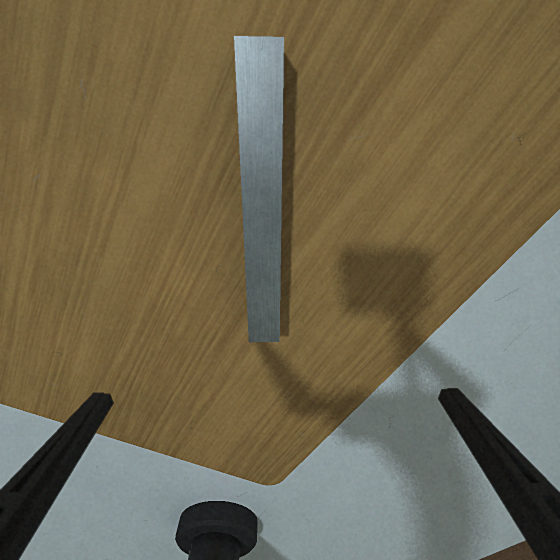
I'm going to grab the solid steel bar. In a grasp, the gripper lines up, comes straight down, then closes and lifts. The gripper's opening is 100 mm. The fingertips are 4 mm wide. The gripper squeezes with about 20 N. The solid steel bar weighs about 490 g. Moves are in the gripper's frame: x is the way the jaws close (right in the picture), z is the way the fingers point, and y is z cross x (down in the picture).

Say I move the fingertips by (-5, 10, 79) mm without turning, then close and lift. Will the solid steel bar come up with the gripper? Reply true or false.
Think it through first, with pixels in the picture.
Open fingertips: (180, 296) and (355, 295)
Their height above the table: 27 mm
Way in: clear.
Between the pads: nothing. They close 8 mm short of it.
Answer: false

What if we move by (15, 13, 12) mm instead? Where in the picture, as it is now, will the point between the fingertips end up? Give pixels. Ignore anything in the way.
(318, 394)

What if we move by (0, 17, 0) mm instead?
(277, 431)

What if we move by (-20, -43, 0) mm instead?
(191, 267)

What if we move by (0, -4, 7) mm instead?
(276, 368)

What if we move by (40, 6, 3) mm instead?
(397, 399)

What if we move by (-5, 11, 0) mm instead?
(262, 419)

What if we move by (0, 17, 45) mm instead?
(276, 343)

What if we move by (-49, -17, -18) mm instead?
(57, 410)
